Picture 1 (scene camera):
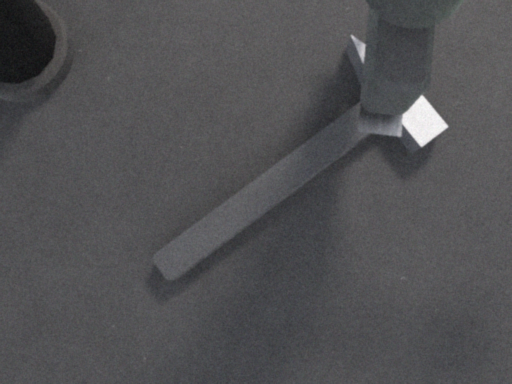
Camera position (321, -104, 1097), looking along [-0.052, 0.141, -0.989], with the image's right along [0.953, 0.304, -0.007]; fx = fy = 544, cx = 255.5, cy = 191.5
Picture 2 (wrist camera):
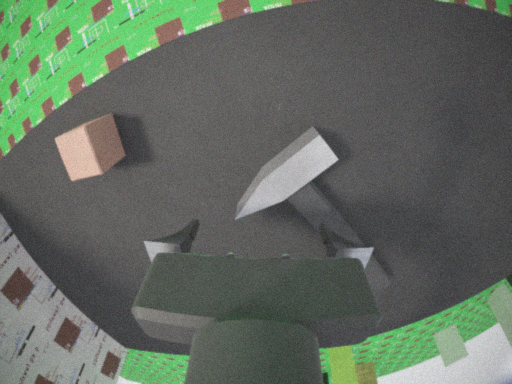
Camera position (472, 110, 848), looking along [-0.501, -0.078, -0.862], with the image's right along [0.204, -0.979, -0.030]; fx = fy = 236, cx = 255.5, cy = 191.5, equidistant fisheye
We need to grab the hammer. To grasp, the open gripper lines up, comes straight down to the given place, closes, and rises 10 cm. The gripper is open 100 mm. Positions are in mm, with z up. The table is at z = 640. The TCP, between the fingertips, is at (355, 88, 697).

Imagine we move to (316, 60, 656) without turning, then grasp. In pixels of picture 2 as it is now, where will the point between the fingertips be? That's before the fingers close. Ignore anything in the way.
(277, 233)

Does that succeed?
No.
